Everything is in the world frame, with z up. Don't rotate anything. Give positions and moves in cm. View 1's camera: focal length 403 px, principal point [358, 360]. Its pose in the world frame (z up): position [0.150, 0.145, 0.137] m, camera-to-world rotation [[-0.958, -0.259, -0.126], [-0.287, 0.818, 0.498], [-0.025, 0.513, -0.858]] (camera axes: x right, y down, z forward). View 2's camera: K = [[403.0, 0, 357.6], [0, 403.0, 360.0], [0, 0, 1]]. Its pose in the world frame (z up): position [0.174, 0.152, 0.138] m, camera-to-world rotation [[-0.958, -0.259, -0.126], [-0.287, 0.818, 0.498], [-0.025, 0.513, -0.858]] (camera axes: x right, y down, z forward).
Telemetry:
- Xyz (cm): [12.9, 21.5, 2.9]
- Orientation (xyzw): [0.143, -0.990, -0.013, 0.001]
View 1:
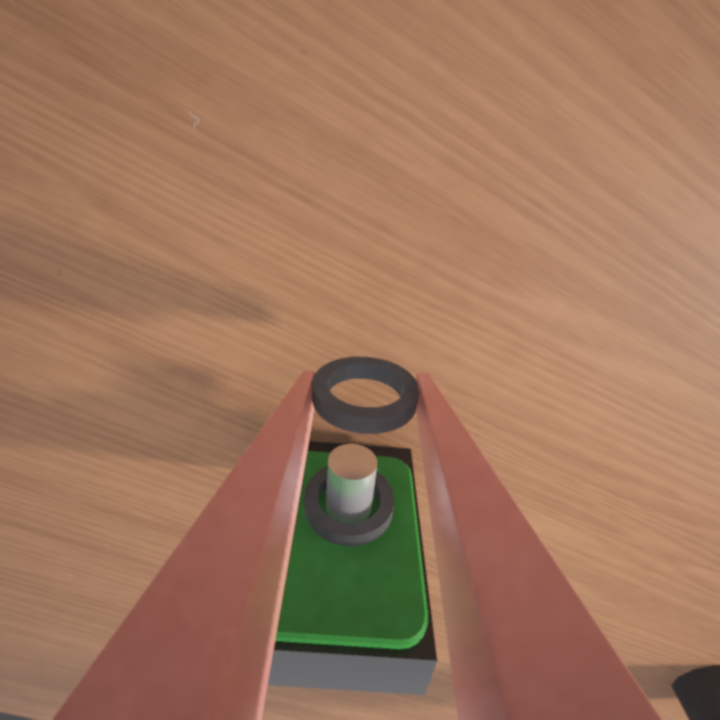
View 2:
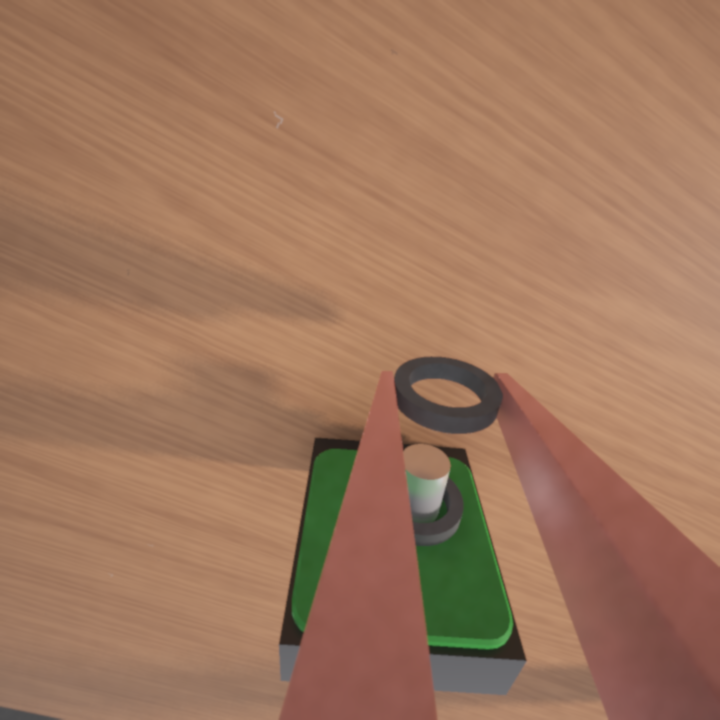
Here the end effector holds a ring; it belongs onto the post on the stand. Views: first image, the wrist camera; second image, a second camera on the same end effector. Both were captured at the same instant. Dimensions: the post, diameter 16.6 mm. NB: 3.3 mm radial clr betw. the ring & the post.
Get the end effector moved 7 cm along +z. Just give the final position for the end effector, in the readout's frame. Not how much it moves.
[12.9, 21.5, 9.9]
